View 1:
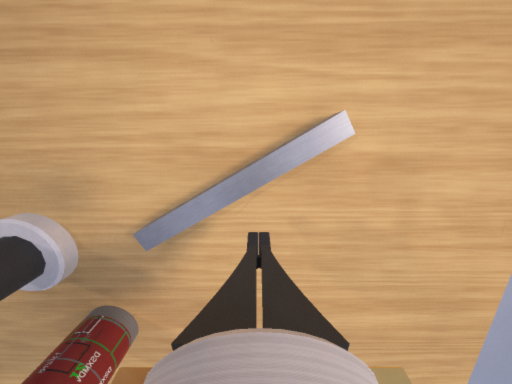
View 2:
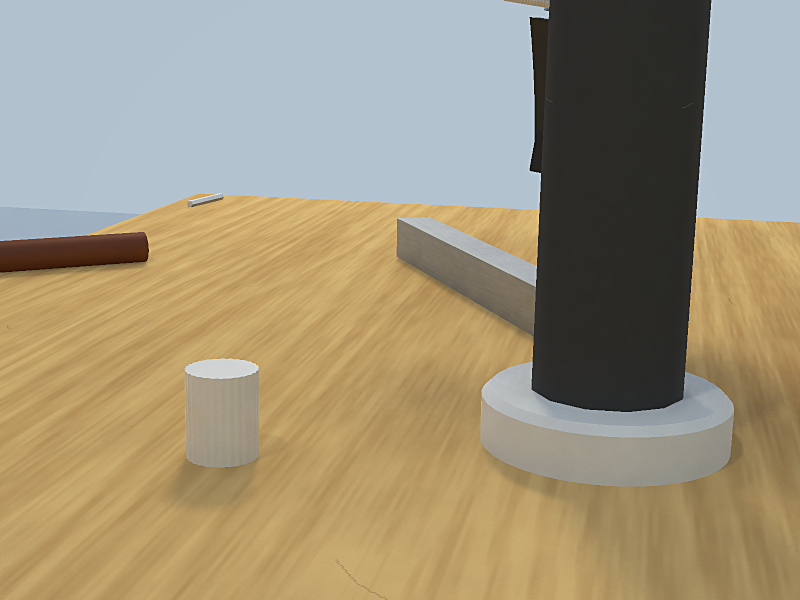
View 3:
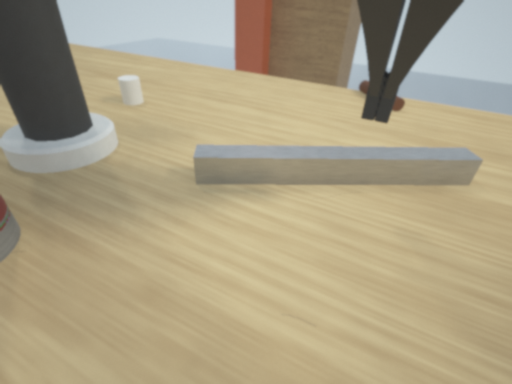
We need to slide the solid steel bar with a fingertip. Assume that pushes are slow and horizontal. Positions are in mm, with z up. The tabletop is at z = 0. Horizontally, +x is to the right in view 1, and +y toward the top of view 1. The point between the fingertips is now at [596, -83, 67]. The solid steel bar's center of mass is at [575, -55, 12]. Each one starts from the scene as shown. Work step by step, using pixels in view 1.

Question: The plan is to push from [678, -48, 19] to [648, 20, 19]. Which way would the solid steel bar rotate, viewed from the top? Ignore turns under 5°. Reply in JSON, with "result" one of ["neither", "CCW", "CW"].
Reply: Center of mass: [236, 185]
Path: [344, 178] to [319, 101]
Looking along the push, its line passes 98 mm right of the center of mass.
Pushing on the right turns it counterclockwise.
Answer: {"result": "CCW"}

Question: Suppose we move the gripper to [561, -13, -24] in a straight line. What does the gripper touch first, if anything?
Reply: Path of the gripper's tip: [258, 237] to [227, 140]
Height above the table: 67 mm to -24 mm
After 56 mm, a finger hits the solid steel bar at [239, 187].
Answer: The solid steel bar

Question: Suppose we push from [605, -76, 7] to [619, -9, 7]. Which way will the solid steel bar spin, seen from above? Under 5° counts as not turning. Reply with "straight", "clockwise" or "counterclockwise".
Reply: Center of mass: [236, 185]
Path: [266, 203] to [282, 137]
Looking along the push, its line passes 34 mm right of the center of mass.
Pushing on the right turns it counterclockwise.
Answer: counterclockwise

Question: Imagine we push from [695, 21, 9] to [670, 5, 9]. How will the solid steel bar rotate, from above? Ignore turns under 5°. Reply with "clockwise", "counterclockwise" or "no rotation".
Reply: Center of mass: [236, 185]
Path: [367, 102] to [337, 121]
The line of the push goes through the center of mass.
That leaves almost no lever to turn it.
Answer: no rotation

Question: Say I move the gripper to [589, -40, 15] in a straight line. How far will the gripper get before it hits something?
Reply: Path of the gripper's tip: [258, 237] to [251, 169]
Height above the table: 67 mm to 15 mm
After 56 mm, a finger hits the solid steel bar at [250, 184].
Answer: About 56 mm
